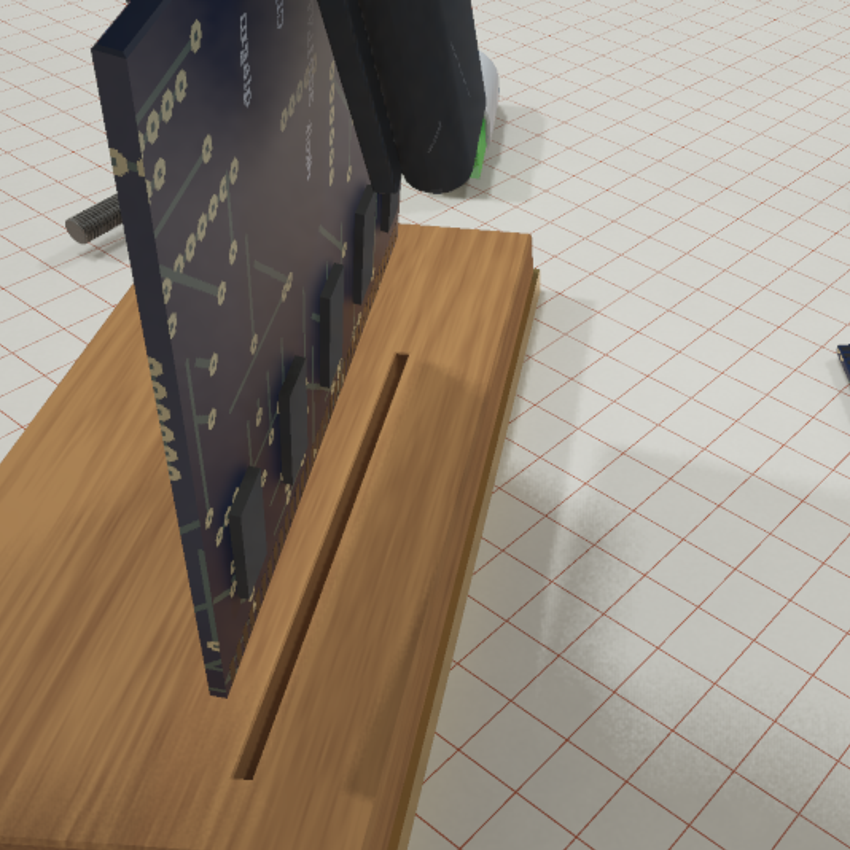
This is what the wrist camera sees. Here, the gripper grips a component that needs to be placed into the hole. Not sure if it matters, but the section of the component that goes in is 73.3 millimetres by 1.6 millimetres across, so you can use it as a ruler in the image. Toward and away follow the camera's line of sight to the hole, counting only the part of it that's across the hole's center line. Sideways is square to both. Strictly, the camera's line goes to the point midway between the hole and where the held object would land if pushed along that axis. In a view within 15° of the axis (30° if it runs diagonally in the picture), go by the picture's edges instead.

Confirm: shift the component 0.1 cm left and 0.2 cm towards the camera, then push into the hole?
No. Tilt the component's rear end 9° left and 10° away from the camera, pivoting on its leading end. Then make that move, and push it straight in.
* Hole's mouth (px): (337,524)
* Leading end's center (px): (321,425)
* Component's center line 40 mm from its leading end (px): (320,110)
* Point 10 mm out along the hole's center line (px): (323,465)
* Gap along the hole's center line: 1.5 cm
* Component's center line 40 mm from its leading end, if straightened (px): (235,71)
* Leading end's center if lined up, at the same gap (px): (315,434)
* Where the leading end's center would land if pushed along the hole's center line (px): (342,515)
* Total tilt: 13°
